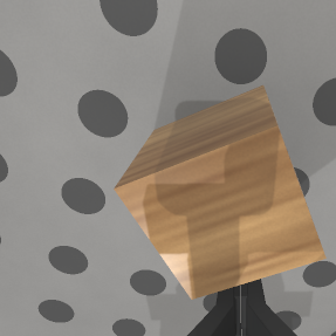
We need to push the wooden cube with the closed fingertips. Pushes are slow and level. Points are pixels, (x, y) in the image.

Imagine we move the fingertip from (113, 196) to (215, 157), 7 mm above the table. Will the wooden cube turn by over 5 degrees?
Yes
